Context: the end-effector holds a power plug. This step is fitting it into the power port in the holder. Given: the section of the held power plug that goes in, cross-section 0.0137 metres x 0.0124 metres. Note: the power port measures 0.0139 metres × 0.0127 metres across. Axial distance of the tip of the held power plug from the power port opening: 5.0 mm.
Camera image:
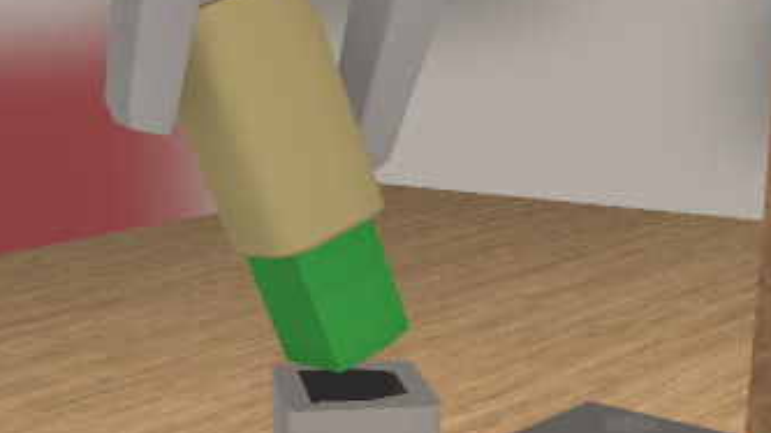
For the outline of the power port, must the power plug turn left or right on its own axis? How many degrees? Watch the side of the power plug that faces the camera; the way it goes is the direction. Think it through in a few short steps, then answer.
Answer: Across its tip, its midline runs from [313, 368] to [390, 325]
Matched to the power port, that would run from [307, 364] to [397, 328]
So it's rolled about 23° right
Final answer: 23° left
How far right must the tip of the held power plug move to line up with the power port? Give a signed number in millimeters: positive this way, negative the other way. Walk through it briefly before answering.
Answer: Tip at [352, 346], power port at [352, 384]
Gap along the axis ≈ 5.0 mm
Pushed straight in, it lands at [351, 384]
Its miss has a component of 0.9 px left
Scale that way ≈ 7.74 px/mm
Offset = 0.9 / 7.74 = 0.1 mm
Final answer: 0.1
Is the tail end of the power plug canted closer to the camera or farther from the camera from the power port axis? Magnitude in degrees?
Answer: 3° closer
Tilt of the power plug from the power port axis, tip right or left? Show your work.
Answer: Tip at [352, 346]
30 mm back along its center line: [266, 118]
If it were straight, that would be at [355, 100]
The difference has a component of 88.1 px left
At about 8.45 px/mm, that's 88.1 / 8.45 = 10.4 mm
Its tail end leans asin(10.4 / 30) = 20° that way, so its tip points right
Final answer: Right
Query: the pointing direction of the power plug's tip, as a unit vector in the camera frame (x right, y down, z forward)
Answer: [0.35, 0.85, 0.40]
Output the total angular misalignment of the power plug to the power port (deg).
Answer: 21
